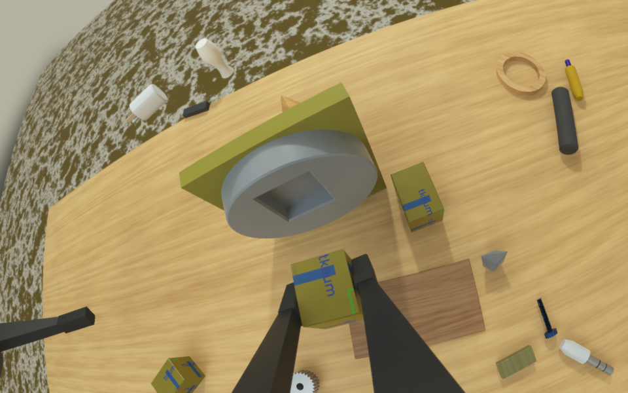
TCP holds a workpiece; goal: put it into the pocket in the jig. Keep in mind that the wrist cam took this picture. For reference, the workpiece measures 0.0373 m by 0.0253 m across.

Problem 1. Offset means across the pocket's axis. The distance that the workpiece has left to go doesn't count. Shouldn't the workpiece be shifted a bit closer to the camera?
No
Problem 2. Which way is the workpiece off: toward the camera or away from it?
Toward the camera, 4 mm.
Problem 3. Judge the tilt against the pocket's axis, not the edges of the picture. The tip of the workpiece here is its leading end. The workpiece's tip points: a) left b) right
b
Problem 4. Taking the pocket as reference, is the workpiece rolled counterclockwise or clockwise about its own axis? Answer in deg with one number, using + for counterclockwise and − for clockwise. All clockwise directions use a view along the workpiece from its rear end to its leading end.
-4.0
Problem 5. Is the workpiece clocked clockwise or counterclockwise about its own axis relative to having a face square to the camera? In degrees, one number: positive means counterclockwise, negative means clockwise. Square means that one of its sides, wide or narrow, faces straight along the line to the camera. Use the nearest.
11.6
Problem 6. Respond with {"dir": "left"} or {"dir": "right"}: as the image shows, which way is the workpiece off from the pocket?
{"dir": "right"}
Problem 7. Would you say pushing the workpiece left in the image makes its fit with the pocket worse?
No
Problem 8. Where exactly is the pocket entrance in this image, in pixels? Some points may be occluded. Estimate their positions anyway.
(298, 199)
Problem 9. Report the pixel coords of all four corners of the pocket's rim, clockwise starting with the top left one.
(255, 198), (309, 172), (334, 200), (289, 220)
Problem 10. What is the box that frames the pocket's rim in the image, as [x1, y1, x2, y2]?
[255, 172, 334, 220]
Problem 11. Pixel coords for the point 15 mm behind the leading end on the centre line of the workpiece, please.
(333, 294)
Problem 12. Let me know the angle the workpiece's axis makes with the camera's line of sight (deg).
74.5
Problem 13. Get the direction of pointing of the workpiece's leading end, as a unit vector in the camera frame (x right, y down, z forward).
[-0.20, -0.86, 0.47]
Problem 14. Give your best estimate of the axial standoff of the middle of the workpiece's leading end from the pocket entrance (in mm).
42
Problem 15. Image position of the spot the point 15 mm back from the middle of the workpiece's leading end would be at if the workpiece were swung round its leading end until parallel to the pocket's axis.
(337, 293)
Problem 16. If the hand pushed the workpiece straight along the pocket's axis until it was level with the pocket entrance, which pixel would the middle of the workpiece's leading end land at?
(302, 194)
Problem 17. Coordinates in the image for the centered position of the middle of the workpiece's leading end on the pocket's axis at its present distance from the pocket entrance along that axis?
(322, 269)
